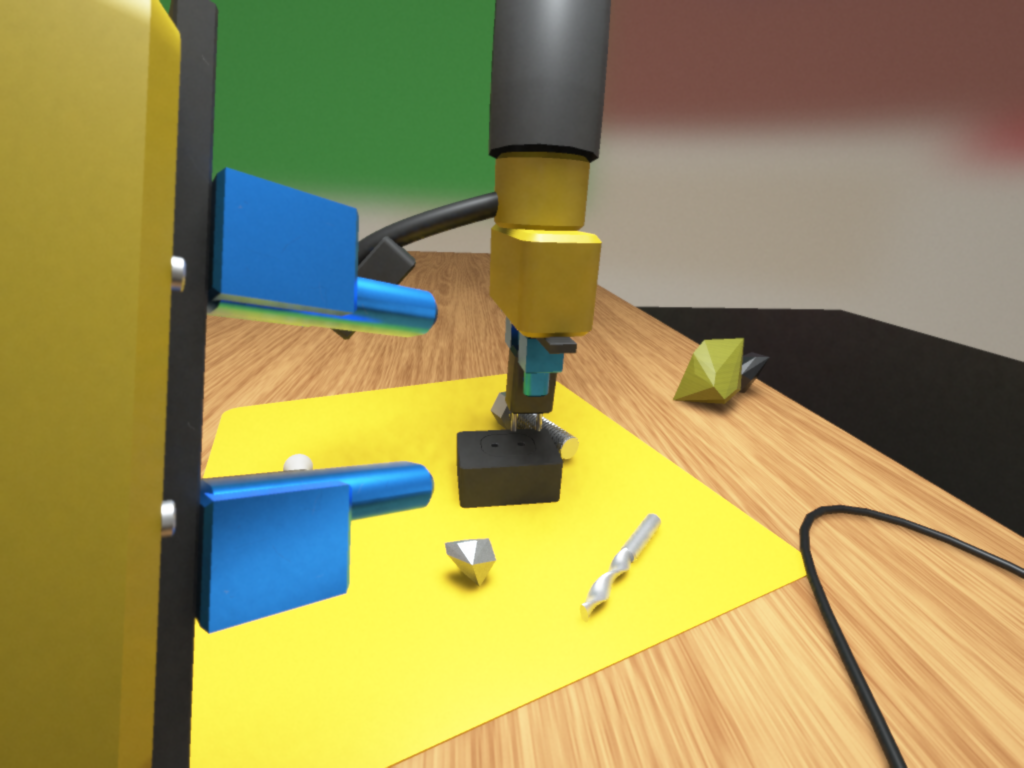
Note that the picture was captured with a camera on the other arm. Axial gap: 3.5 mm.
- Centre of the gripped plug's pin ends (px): (525, 430)
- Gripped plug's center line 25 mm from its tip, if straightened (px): (527, 399)
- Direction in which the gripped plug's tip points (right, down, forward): [-0.08, 0.93, 0.37]
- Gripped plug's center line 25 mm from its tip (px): (529, 399)
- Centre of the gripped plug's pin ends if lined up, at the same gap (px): (508, 440)
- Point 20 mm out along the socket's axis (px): (509, 419)
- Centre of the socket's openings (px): (508, 444)
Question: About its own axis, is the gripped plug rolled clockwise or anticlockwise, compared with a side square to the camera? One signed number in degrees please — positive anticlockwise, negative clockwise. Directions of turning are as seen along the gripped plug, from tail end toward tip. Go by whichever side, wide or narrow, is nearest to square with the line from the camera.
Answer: 16
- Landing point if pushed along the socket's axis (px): (525, 434)
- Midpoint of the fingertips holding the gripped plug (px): (529, 385)
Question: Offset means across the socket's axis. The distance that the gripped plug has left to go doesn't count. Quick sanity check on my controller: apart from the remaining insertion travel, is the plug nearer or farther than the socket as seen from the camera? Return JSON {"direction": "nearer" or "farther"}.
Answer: {"direction": "farther"}
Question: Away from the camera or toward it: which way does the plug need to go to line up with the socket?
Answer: toward
